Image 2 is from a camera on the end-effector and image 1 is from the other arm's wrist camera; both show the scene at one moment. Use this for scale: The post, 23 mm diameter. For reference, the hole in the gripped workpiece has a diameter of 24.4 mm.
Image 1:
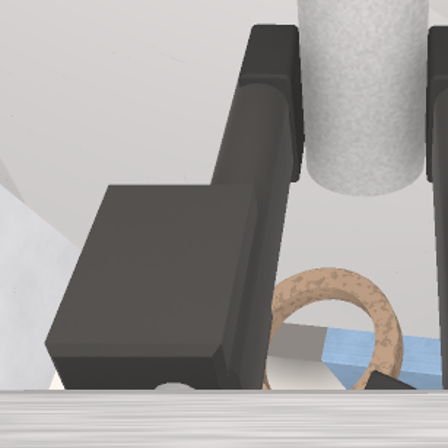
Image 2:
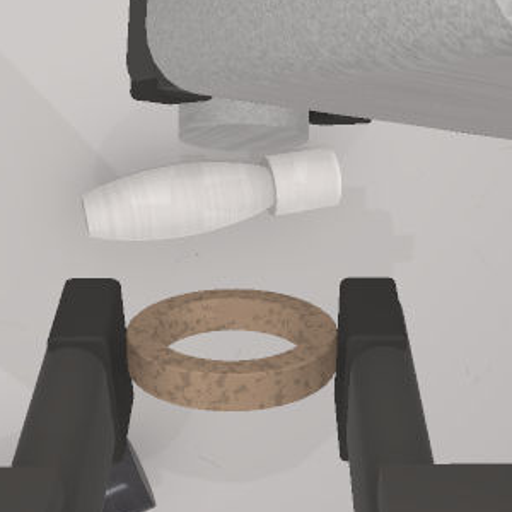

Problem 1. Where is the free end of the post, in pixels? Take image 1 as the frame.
(365,161)

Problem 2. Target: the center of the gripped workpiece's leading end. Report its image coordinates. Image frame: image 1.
(315,343)

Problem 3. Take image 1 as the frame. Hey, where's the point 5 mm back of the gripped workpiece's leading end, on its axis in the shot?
(321,353)

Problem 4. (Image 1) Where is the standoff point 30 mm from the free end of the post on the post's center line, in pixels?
(367,279)

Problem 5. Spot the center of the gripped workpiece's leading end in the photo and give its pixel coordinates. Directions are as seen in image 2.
(232,327)

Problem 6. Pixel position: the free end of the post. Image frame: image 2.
(243,138)

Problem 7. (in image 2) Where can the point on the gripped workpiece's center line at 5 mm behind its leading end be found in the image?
(232,355)

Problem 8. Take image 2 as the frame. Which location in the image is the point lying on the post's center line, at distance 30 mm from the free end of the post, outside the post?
(243,308)

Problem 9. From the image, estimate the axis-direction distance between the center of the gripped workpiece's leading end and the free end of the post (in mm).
33.5 mm

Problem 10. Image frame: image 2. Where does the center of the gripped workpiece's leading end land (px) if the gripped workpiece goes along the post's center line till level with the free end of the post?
(232,114)

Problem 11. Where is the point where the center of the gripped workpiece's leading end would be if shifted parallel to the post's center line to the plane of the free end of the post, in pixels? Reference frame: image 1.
(307,207)

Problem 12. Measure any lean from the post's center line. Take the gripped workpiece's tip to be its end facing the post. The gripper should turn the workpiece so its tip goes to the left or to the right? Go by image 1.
So the tip goes to the right.

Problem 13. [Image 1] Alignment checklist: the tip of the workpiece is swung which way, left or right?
left

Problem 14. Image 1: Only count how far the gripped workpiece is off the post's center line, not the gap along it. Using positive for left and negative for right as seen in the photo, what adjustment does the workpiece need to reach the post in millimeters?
-11.1 mm

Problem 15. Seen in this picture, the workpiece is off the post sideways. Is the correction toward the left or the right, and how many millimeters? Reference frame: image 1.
Toward the right, 11.1 mm

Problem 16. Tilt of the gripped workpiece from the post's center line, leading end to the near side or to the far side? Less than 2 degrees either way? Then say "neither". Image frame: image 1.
near side

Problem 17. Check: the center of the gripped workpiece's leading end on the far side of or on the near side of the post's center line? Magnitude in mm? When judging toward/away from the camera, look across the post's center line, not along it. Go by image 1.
near side, 13.9 mm

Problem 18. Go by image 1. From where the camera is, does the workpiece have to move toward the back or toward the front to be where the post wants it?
back
